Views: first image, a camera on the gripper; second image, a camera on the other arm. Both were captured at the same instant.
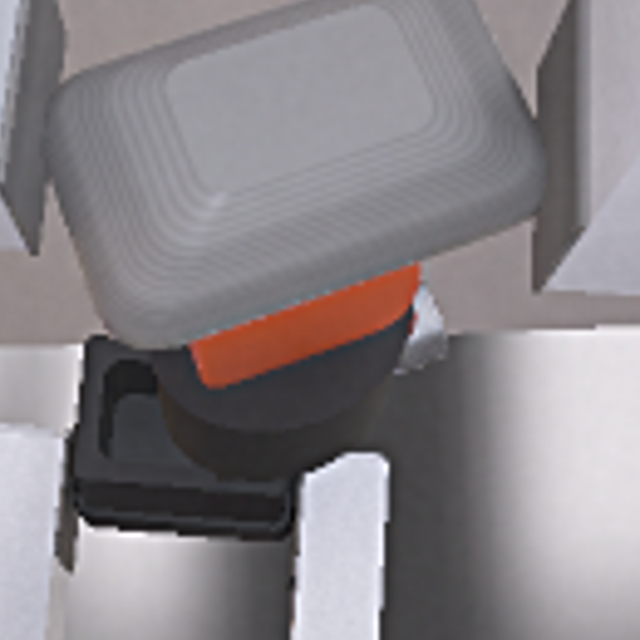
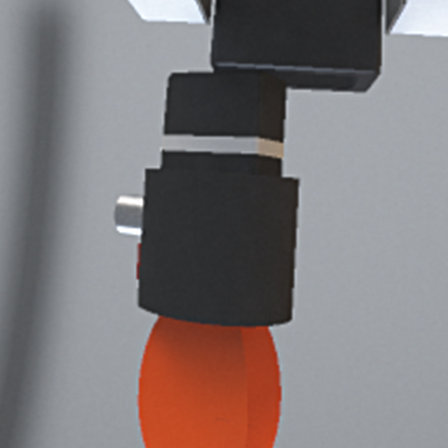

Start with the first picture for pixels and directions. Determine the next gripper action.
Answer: Twist the gripped piece 25° clockwise, as seen from its back end. Shift the gripped piece 11.2 mm left and 1.1 mm toward the top of the picture. Then guide it straight in.

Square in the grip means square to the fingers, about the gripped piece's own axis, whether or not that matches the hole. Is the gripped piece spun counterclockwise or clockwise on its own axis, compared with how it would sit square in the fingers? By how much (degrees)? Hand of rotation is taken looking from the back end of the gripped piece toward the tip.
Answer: counterclockwise, 25°
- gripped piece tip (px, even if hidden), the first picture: (274, 423)
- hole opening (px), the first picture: (183, 414)
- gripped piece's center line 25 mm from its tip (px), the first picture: (278, 365)
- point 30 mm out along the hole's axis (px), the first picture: (172, 340)
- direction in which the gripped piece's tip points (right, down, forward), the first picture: [-0.03, 0.34, 0.94]
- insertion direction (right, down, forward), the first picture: [-0.03, 0.34, 0.94]
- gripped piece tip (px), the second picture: (227, 77)
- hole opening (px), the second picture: (294, 80)
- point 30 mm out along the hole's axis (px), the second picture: (285, 261)
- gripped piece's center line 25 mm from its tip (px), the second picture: (217, 227)
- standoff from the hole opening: 0.2 mm
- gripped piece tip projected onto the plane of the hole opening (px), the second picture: (227, 76)
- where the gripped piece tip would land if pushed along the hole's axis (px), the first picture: (274, 424)
